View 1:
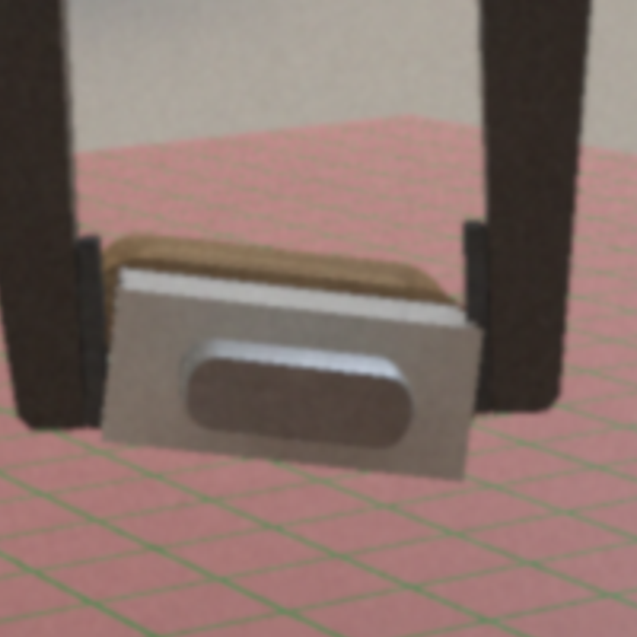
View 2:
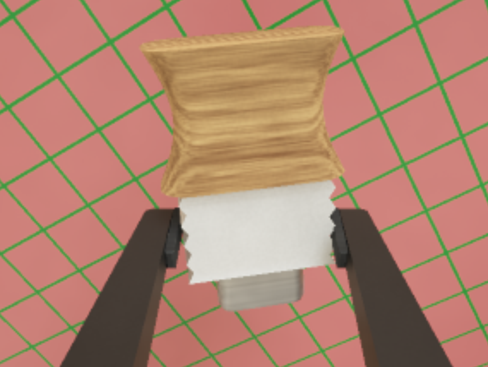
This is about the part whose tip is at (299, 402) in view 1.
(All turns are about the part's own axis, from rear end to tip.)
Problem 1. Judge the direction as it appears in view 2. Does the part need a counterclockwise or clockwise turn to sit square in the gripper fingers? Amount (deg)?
9° clockwise
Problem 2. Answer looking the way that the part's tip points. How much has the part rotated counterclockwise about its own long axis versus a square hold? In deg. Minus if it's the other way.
+9
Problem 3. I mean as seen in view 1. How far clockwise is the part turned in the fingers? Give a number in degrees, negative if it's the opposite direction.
+9
